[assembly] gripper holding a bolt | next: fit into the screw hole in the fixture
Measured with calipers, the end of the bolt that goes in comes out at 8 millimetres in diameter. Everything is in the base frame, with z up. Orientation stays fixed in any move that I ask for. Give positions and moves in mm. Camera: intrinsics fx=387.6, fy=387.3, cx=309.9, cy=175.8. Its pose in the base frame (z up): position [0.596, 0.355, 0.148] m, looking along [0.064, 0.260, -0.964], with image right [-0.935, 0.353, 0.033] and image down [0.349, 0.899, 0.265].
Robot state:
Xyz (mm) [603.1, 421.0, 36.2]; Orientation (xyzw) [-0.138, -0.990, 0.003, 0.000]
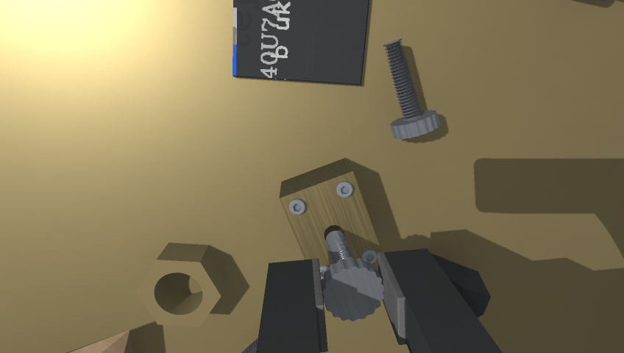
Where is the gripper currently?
[603.1, 421.0, 36.2]
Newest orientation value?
[-0.138, -0.990, 0.003, 0.000]
